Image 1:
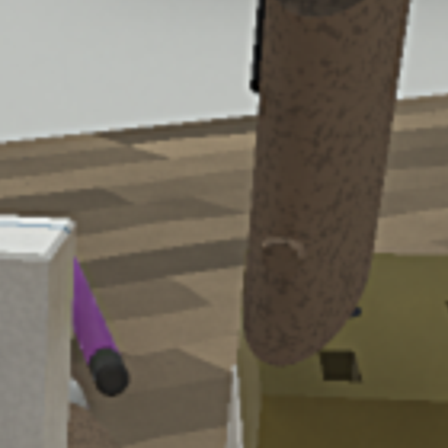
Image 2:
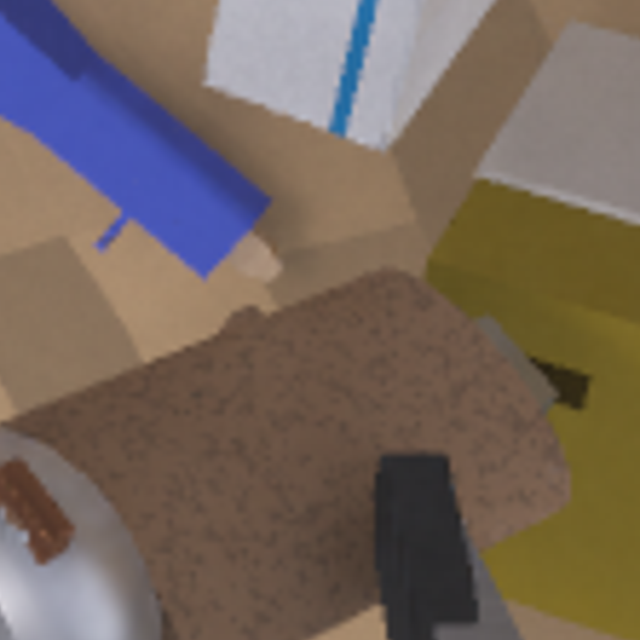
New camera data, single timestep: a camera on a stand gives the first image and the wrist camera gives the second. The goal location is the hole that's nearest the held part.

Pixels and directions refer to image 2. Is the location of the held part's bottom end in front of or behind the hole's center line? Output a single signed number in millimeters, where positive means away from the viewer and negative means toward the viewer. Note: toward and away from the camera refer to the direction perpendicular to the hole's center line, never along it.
-4.5

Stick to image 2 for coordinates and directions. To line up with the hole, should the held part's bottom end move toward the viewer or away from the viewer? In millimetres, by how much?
Away, 4.5 mm

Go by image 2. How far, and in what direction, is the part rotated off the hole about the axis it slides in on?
17 degrees clockwise

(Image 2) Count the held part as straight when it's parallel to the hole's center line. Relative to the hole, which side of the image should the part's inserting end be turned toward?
Left

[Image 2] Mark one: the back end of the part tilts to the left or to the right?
left

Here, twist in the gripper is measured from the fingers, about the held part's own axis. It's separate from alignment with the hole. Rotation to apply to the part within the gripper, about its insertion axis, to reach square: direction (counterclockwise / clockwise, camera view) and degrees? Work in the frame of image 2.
counterclockwise, 19°

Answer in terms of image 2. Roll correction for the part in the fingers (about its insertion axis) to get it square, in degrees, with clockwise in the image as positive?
-19°
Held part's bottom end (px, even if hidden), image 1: [303, 323]
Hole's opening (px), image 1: [339, 365]
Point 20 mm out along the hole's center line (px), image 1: [358, 197]
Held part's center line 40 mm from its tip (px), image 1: [336, 31]
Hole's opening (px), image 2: [528, 375]
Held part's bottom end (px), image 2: [518, 363]
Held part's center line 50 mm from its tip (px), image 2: [99, 555]
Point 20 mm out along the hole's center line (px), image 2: [466, 493]
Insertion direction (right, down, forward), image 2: [0.46, -0.58, 0.68]
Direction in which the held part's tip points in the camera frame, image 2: [0.82, -0.35, 0.46]
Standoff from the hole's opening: 5.1 mm
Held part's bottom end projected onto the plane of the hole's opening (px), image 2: [533, 335]
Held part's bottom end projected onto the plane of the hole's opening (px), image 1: [299, 364]

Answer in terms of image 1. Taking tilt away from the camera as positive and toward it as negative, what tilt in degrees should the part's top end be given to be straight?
+27°

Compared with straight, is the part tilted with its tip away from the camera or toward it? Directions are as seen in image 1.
It's tilted with its tip away from the camera.
